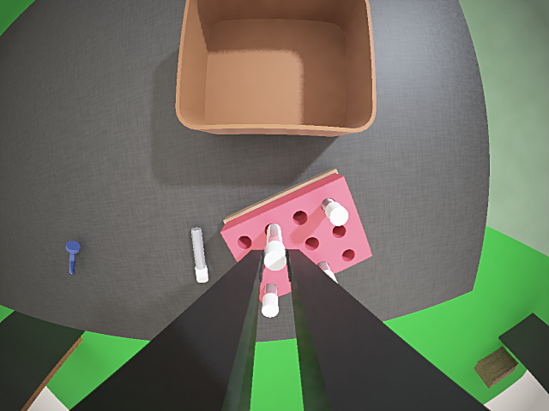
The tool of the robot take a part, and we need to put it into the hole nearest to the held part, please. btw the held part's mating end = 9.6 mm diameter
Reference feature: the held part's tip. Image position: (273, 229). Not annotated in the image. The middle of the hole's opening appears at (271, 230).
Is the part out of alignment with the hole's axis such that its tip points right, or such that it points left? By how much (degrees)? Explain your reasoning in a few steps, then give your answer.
Tip at (273, 229)
50 mm back along its center line: (275, 258)
If it were straight, that would be at (273, 260)
The difference has a component of 1.4 px right
At about 1.87 px/mm, that's 1.4 / 1.87 = 0.7 mm
Its tail end leans asin(0.7 / 50) = 1° that way, so its tip points left
Answer: Left, 1 degree
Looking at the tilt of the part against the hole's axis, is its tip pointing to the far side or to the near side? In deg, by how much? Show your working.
If it were straight, the part would be seen about 19° from end-on
It's seen about 18° from end-on
Its tail end leans 19 - 18 = 1° to the near side, so its tip points to the far side
Answer: Far side, 1 degree
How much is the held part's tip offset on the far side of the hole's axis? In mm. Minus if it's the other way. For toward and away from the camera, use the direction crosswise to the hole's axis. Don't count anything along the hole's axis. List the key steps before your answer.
Tip at (273, 229), hole at (271, 230)
Gap along the axis ≈ 0.3 mm
Pushed straight in, it lands at (273, 229)
Its miss has a component of 1.2 px to the near side
Scale that way ≈ 1.28 px/mm
Offset = 1.2 / 1.28 = 0.9 mm
Answer: -0.9
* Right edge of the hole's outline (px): (279, 230)
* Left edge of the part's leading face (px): (268, 229)
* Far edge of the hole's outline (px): (271, 237)
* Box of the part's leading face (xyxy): [268, 223, 279, 235]
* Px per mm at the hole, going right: 1.4
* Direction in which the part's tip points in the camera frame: [-0.02, -0.21, 0.98]
